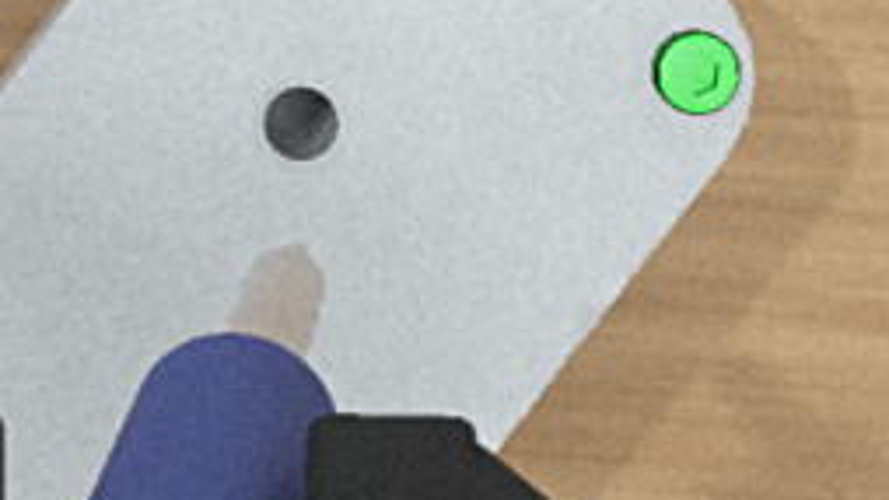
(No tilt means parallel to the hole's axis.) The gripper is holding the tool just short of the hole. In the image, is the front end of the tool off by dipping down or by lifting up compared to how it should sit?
up
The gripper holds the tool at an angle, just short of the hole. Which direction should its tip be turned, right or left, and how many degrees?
Left, 9.4 degrees
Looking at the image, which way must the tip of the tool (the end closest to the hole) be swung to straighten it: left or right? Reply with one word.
left
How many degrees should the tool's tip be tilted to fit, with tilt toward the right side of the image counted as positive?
-9.4°
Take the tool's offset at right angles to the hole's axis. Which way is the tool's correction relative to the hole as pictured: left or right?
Right
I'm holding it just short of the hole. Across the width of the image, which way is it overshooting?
To the left.
